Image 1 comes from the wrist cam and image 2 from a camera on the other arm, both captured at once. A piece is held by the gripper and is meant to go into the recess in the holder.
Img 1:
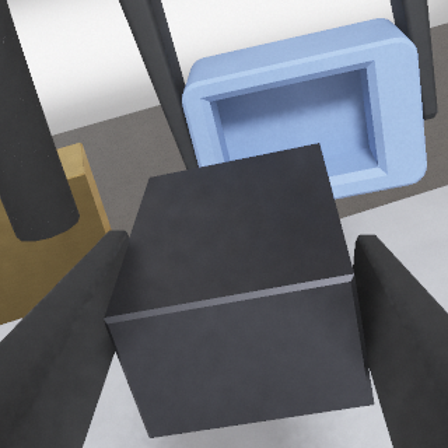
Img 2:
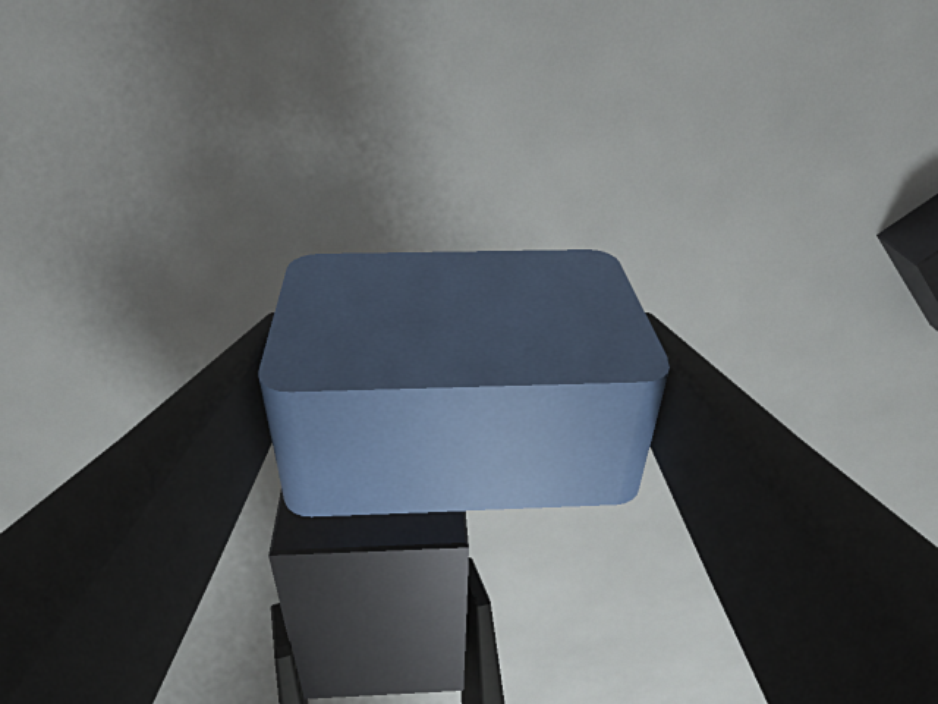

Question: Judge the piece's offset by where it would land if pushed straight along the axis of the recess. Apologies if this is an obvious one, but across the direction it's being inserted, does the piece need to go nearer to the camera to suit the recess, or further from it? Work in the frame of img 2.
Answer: nearer
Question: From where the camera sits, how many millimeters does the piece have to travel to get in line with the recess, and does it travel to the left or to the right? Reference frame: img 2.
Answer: 15 mm, to the right
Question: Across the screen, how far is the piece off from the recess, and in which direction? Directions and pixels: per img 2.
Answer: 15 mm to the left
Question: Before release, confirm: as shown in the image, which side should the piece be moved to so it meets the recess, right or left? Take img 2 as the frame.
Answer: Right
